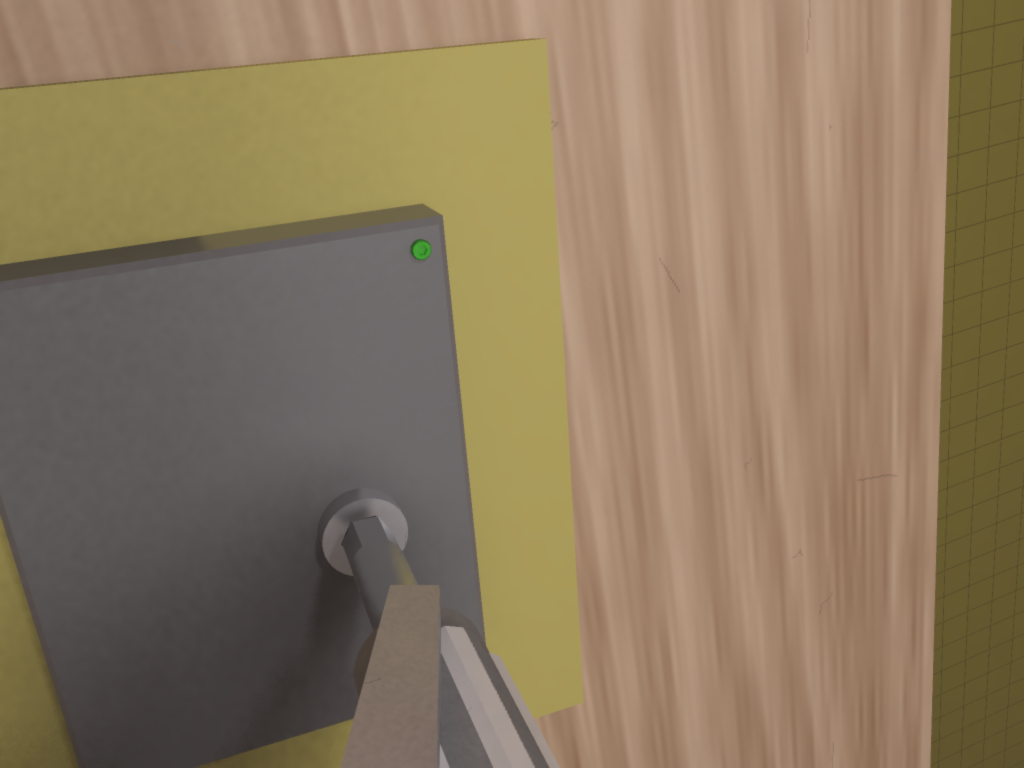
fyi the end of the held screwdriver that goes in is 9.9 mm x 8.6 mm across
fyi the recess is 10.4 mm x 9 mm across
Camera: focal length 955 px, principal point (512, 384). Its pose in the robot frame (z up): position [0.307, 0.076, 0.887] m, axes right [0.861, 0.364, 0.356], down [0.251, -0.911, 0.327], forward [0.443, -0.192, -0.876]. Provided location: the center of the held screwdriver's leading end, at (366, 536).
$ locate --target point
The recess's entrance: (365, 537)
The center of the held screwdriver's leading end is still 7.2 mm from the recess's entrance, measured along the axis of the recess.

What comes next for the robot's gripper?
Move the held screwdriver 4.6 mm further from the camera. Then push it straight in.

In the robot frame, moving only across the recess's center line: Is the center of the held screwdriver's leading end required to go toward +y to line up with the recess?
no

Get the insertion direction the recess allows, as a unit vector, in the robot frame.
[0.00, 0.00, -1.00]

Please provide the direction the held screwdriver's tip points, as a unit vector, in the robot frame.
[0.00, 0.04, -1.00]

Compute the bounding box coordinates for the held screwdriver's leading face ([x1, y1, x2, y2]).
[346, 518, 387, 554]

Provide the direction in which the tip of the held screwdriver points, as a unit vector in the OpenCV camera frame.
[-0.34, -0.36, 0.87]

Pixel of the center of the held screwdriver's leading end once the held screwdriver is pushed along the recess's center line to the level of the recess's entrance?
(358, 519)

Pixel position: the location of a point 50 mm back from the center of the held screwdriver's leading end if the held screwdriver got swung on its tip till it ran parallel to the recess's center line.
(441, 693)
